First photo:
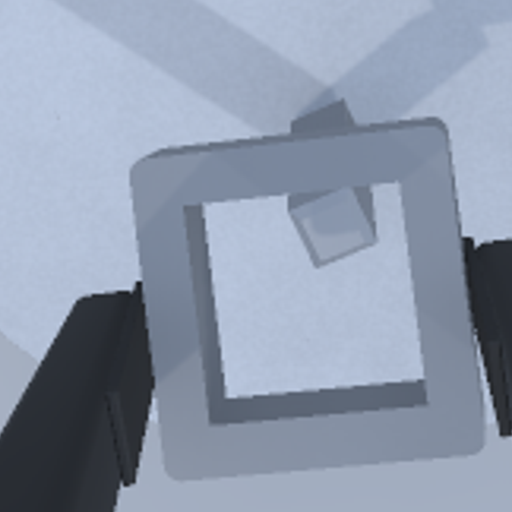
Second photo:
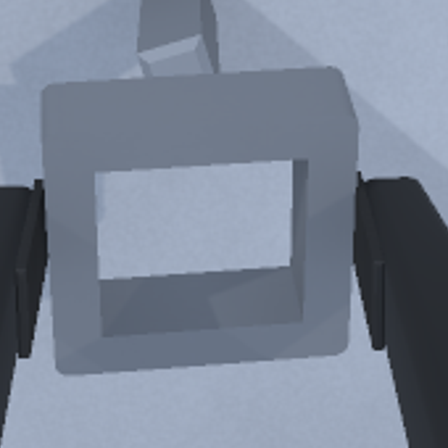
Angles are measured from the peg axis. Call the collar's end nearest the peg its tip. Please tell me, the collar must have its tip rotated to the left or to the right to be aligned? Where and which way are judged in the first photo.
To the left.
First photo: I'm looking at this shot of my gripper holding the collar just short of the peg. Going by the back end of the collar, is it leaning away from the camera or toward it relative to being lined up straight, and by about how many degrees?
Toward the camera, 14°
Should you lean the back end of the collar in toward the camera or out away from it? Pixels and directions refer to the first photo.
away
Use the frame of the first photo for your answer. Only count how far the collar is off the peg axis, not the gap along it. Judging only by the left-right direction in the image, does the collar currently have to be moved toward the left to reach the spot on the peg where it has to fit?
No
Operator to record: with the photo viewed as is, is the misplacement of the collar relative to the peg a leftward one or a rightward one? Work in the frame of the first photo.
Leftward
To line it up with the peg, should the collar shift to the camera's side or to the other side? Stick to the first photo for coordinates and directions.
the other side
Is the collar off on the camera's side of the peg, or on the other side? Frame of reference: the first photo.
the camera's side
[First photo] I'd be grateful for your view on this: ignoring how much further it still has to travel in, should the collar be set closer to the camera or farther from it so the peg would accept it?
farther
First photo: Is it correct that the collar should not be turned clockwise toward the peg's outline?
Yes
